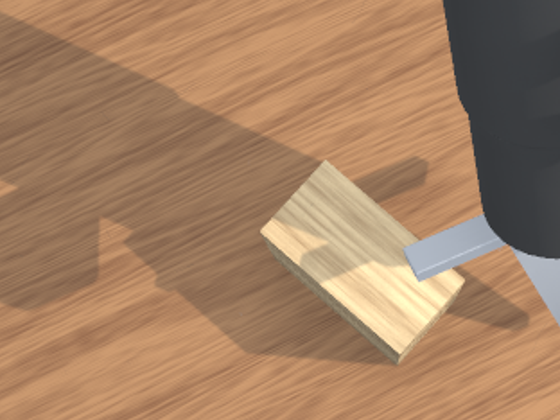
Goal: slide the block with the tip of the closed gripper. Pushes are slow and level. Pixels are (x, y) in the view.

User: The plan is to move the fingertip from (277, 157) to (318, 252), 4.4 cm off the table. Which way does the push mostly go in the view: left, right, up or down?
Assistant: down

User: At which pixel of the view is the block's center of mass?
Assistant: (363, 268)

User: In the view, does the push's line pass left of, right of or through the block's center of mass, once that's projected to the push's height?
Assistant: Left of it

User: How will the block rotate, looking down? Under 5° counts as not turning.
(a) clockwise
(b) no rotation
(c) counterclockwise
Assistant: c
